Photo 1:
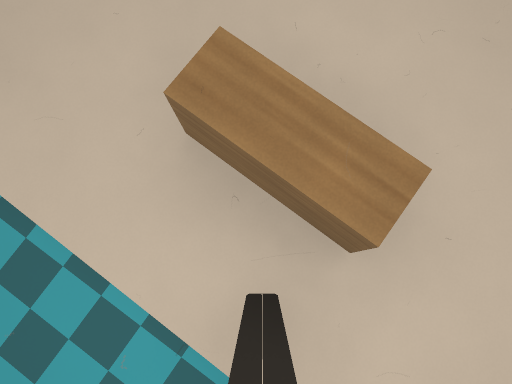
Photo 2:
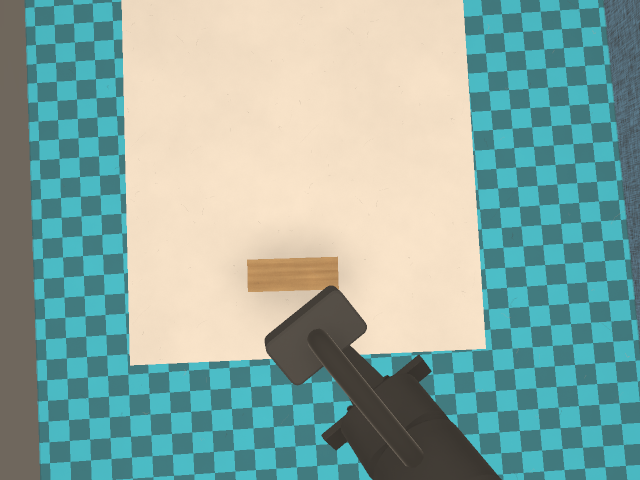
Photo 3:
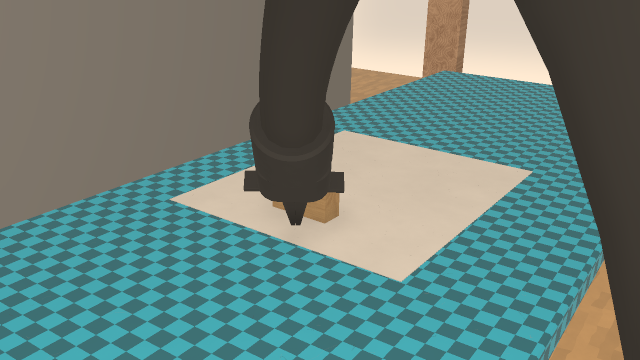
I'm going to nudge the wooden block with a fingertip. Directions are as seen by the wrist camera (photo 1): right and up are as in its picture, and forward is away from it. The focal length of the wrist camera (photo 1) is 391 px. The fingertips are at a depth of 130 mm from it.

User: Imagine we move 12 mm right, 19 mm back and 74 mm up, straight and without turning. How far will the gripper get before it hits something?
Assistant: About 34 mm

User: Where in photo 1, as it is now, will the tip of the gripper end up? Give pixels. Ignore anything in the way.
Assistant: [304, 57]
